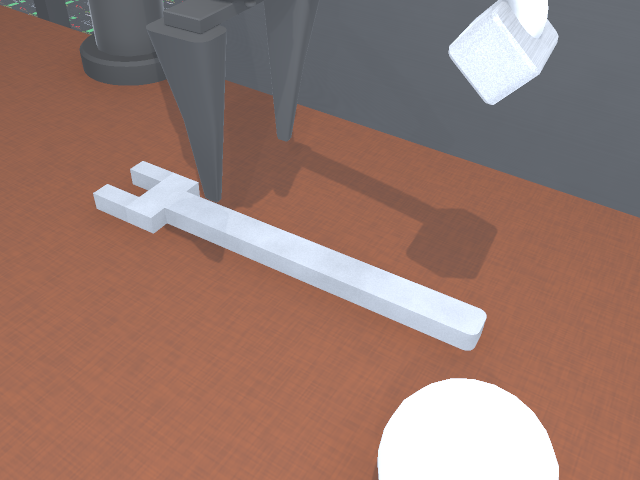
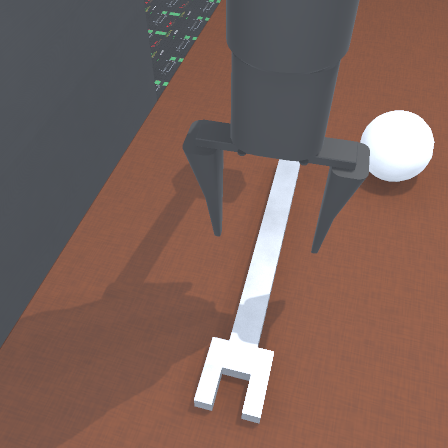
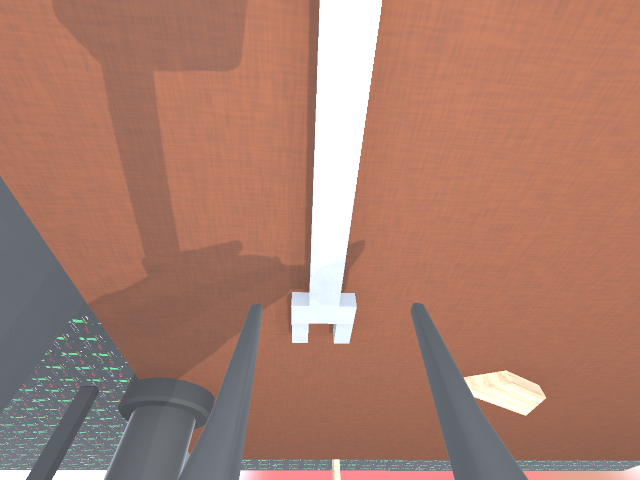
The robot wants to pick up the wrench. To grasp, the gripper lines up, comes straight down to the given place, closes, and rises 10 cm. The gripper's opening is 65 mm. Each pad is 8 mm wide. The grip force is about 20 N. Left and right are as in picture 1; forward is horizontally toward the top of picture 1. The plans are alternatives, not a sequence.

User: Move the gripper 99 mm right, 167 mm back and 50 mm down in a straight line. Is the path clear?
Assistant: No

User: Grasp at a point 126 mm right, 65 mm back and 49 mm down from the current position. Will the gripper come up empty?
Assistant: Yes

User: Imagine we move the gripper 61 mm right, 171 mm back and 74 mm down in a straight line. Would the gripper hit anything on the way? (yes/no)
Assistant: yes

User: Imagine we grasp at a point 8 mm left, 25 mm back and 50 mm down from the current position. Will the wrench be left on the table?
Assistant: Yes

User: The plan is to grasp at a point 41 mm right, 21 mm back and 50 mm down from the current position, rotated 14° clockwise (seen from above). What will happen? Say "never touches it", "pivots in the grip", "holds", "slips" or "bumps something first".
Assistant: pivots in the grip

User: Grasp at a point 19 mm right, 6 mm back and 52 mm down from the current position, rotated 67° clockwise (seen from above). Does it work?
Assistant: No.

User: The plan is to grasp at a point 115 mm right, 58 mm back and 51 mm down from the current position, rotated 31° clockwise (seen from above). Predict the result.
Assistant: It swings in the fingers, since they grip too far from its center of mass.

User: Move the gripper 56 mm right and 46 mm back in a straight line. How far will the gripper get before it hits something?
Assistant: All the way
